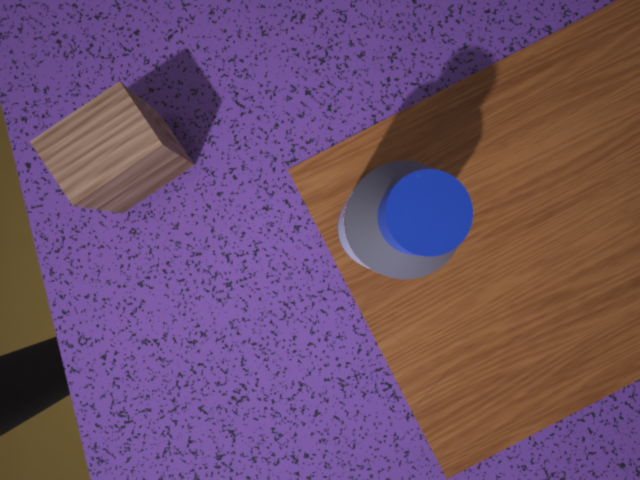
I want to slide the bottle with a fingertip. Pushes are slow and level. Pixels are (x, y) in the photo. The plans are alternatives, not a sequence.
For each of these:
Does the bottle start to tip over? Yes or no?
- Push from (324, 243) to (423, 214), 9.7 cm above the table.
Yes
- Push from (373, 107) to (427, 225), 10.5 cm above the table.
Yes
